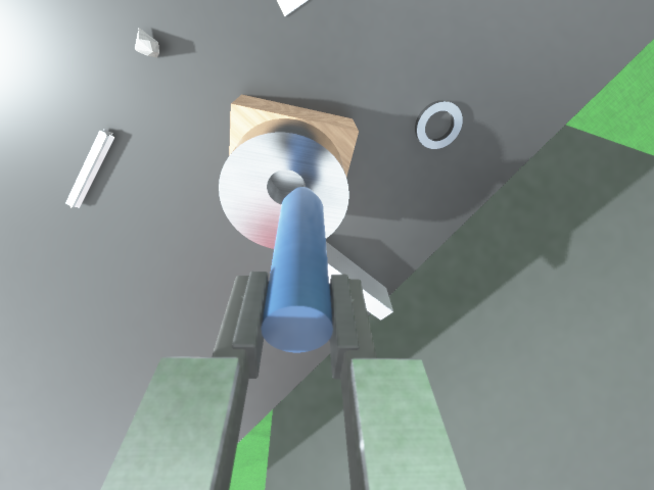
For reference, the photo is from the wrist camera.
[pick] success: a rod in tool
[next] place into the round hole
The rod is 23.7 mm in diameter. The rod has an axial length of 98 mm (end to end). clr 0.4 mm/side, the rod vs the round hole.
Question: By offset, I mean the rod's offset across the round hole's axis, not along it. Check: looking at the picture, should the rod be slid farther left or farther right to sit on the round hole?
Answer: Farther left
